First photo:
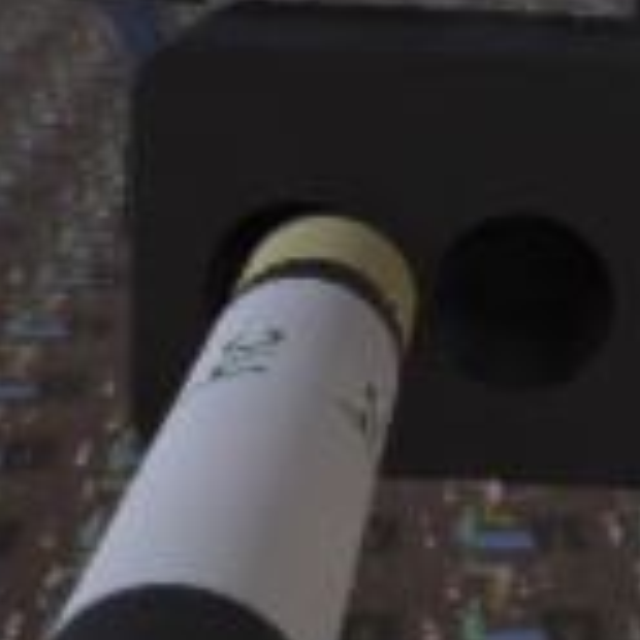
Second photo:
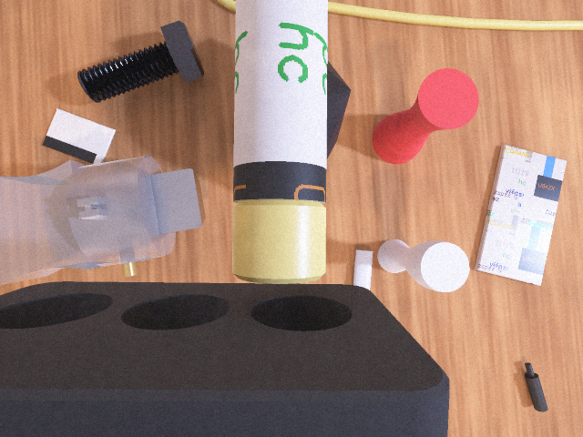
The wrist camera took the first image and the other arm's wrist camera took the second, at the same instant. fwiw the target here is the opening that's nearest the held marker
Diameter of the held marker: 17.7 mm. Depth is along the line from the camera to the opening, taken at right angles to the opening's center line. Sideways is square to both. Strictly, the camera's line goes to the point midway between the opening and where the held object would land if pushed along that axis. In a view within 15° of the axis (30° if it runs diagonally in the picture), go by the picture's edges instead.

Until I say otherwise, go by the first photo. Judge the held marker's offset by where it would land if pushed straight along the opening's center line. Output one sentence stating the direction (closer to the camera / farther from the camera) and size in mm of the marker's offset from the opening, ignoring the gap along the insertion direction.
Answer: The marker is 3.6 mm closer to the camera.
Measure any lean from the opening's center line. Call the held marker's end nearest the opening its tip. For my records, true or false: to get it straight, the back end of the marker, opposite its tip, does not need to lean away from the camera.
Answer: True
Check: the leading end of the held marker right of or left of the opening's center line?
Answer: right
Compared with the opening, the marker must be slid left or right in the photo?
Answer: Left
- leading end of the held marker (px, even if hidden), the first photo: [330, 295]
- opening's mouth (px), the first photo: [297, 293]
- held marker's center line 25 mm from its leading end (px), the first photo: [296, 387]
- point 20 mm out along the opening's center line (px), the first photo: [268, 345]
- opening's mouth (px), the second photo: [300, 310]
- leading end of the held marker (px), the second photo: [279, 276]
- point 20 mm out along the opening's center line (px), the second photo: [302, 209]
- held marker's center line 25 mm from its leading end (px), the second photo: [280, 146]
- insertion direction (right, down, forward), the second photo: [-0.01, 1.00, 0.06]
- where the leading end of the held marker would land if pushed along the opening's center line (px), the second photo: [278, 313]
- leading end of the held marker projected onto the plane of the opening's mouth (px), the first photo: [338, 278]
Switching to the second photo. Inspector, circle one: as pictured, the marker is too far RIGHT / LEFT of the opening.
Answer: Left
